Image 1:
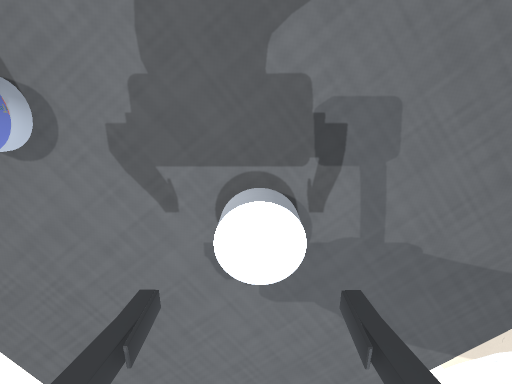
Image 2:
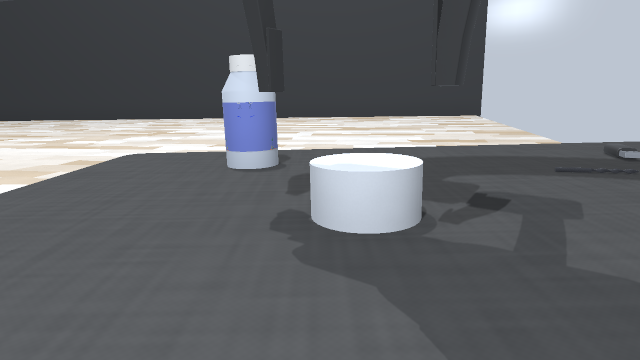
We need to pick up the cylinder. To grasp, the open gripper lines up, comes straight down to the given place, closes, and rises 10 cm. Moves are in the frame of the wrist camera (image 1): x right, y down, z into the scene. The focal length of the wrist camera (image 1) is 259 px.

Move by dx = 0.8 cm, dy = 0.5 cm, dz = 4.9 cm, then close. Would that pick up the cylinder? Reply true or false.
false

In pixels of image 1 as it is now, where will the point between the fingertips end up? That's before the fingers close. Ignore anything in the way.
(264, 276)

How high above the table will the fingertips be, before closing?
1.7 cm
